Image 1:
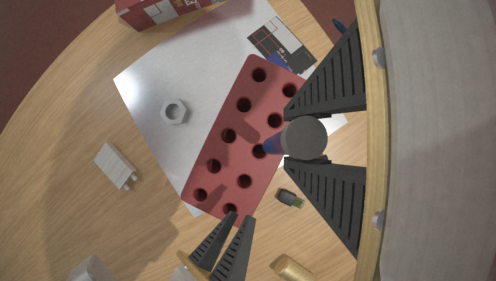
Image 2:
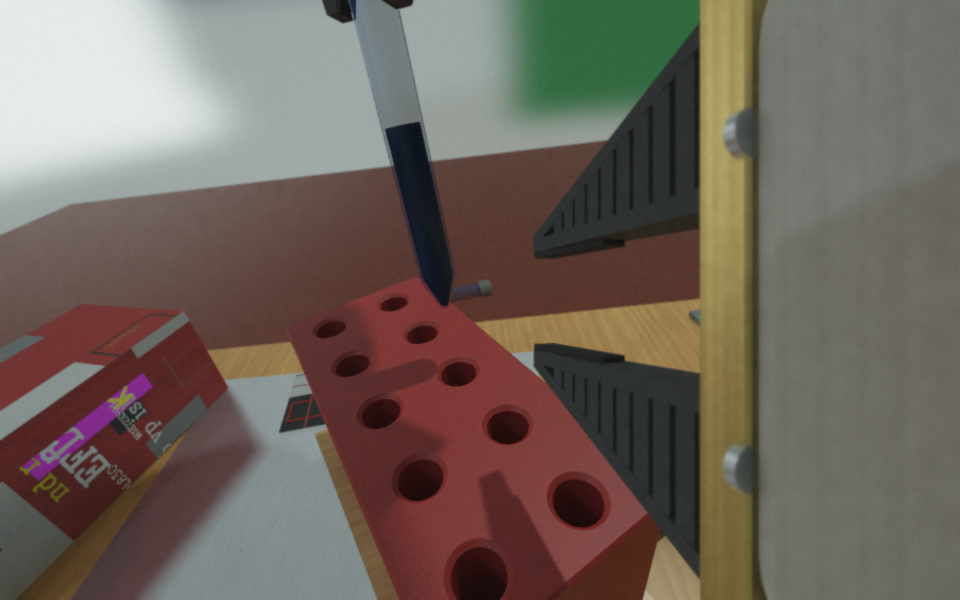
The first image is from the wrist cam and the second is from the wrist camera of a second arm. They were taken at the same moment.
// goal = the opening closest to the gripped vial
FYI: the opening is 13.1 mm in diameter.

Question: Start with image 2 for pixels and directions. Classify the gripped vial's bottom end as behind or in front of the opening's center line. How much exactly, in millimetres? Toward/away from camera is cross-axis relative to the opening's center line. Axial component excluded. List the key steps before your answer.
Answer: Tip at [445, 306], opening at [458, 371]
Gap along the axis ≈ 22.9 mm
Pushed straight in, it lands at [453, 355]
Its miss has a component of 16.1 px away from the viewer
Scale that way ≈ 1.75 px/mm
Offset = 16.1 / 1.75 = 9.2 mm
=> 9.2 mm behind
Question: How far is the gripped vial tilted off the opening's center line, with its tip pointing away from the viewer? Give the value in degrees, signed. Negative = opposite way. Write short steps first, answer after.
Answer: Tip at [445, 306]
50 mm back along its center line: [411, 161]
If it were straight, that would be at [420, 163]
The difference has a component of 4.0 px away from the viewer
At about 0.83 px/mm, that's 4.0 / 0.83 = 4.8 mm
Its rear end leans asin(4.8 / 50) = 6° that way, so its tip points toward the viewer
=> -6
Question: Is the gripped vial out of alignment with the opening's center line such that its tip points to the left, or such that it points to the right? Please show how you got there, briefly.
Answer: Tip at [445, 306]
50 mm back along its center line: [411, 161]
If it were straight, that would be at [420, 163]
The difference has a component of 9.1 px to the left
At about 3.4 px/mm, that's 9.1 / 3.4 = 2.7 mm
Its rear end leans asin(2.7 / 50) = 3° that way, so its tip points to the right
=> Right
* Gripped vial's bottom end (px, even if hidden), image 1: [269, 146]
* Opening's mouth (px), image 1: [259, 151]
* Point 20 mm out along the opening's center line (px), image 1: [260, 154]
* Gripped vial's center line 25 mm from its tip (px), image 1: [273, 145]
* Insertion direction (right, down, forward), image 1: [0.01, -0.04, 1.00]
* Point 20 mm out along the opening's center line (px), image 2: [450, 327]
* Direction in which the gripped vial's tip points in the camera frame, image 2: [0.17, 0.87, 0.46]
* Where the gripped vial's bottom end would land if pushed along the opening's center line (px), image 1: [267, 144]
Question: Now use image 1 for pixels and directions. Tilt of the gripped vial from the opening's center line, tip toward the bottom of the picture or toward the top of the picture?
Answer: Down
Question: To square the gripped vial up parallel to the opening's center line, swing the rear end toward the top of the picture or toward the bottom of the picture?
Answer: Down
